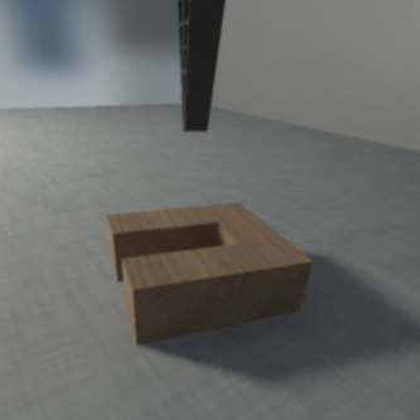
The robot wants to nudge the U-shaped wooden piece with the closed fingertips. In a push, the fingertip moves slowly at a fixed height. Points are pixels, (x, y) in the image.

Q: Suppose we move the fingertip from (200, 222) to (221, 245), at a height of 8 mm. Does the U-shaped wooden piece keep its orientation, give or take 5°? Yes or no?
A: No
